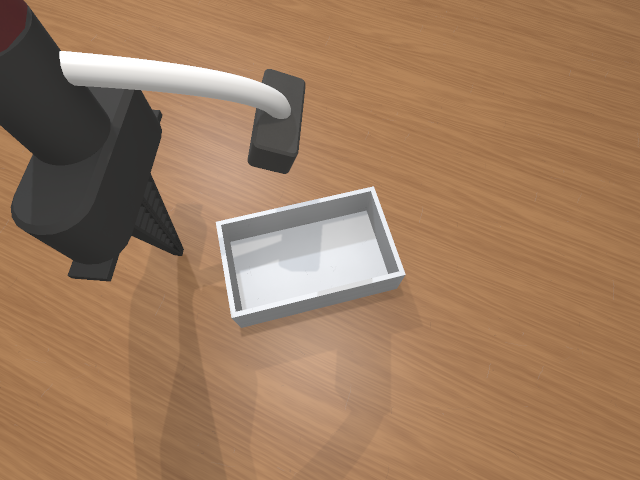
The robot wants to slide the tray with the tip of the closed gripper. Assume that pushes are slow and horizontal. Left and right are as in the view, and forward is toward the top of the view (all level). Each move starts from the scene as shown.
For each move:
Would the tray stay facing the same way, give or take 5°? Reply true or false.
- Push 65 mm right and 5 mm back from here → true
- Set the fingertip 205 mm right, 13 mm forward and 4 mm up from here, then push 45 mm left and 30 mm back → false
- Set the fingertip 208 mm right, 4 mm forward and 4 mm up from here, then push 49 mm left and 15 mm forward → false
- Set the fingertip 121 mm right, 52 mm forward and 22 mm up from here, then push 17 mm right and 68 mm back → false
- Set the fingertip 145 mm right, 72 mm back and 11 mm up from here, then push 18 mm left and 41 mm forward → true
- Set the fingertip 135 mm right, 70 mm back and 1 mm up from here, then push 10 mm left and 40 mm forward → true
